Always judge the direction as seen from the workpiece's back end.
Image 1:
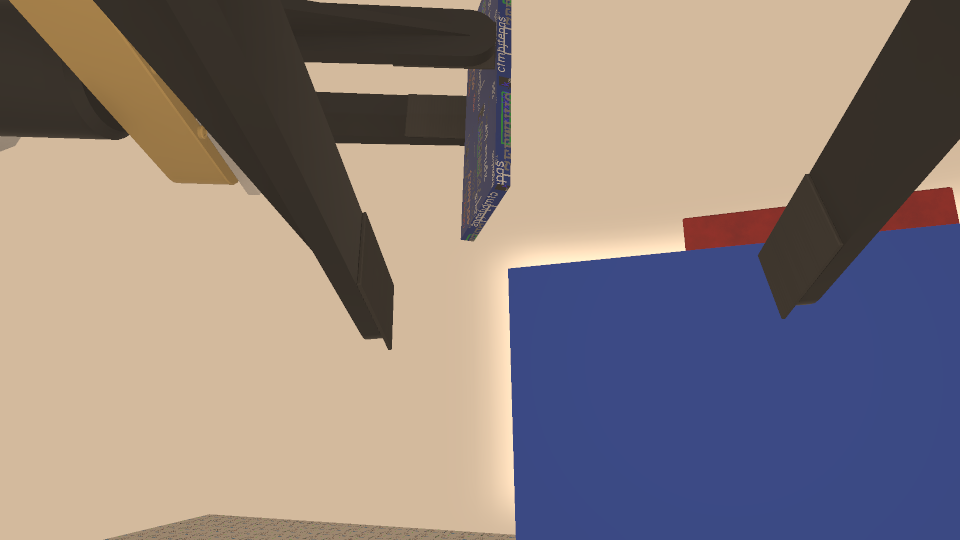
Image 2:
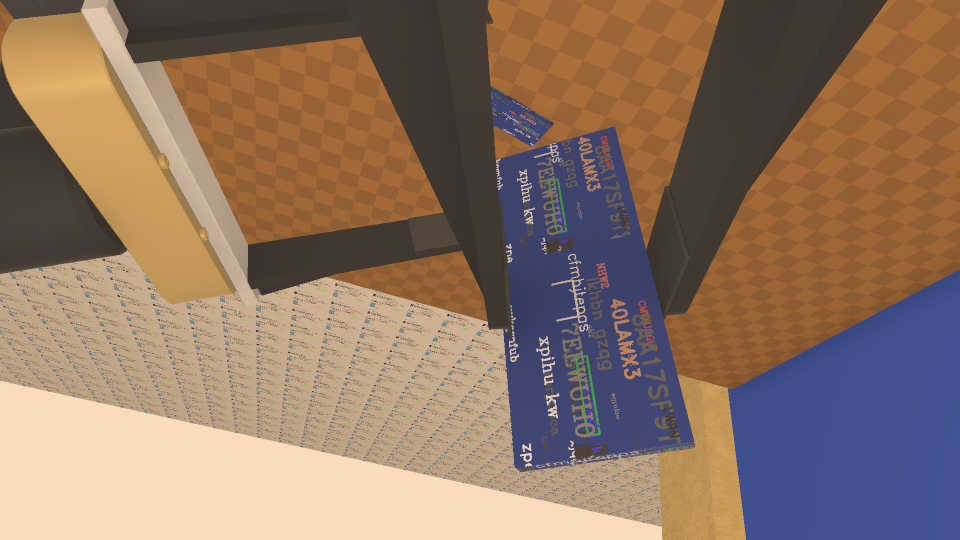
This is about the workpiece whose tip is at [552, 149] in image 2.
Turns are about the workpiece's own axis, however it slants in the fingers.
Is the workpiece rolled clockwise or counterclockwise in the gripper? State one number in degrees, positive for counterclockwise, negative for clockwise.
+15
